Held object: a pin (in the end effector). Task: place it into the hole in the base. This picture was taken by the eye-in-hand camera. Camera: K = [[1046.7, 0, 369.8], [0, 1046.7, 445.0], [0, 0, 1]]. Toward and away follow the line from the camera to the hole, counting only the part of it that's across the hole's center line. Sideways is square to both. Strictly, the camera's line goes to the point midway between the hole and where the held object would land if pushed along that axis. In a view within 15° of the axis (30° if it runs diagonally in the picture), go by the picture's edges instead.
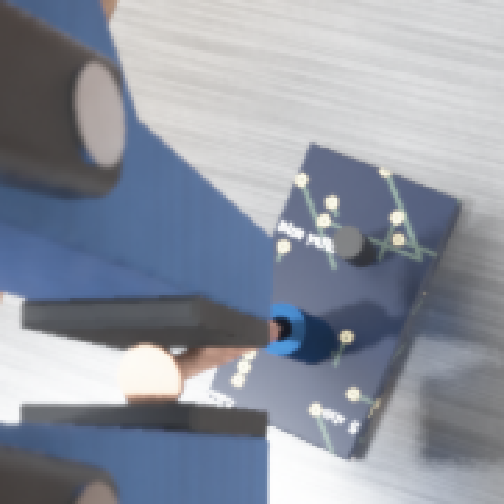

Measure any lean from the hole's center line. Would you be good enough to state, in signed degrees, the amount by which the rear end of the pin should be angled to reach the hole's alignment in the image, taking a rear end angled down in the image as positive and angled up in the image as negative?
-13.4°
